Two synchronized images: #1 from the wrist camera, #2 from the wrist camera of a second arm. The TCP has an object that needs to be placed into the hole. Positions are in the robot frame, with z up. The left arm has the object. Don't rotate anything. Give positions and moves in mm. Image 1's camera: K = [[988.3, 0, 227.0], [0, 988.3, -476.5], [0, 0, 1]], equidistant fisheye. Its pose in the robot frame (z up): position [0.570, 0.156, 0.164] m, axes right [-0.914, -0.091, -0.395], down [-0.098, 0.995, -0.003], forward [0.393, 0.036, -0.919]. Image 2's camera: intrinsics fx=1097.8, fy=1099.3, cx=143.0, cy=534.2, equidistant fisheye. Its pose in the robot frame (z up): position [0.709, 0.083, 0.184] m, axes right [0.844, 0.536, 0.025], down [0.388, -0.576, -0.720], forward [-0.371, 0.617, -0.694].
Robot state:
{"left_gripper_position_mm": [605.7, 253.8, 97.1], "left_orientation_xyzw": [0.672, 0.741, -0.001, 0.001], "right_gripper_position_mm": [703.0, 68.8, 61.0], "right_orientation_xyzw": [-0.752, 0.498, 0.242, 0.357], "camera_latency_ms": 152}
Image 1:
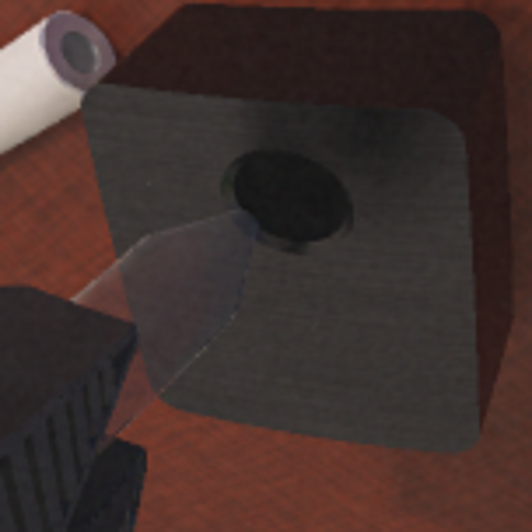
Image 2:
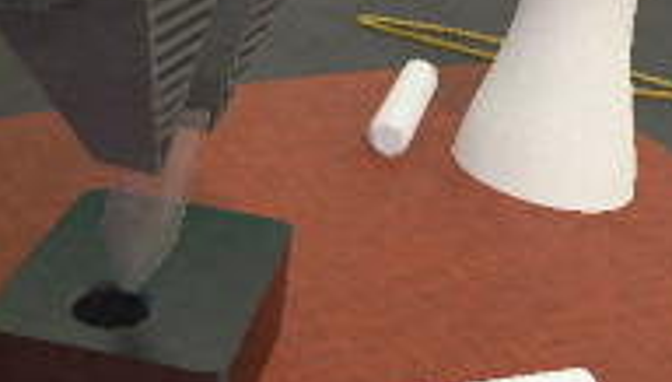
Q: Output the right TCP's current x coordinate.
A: 703.0
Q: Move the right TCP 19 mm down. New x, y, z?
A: [703.0, 68.8, 42.0]
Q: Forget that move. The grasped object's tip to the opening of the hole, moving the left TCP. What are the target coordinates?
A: [602.0, 253.2, 92.0]
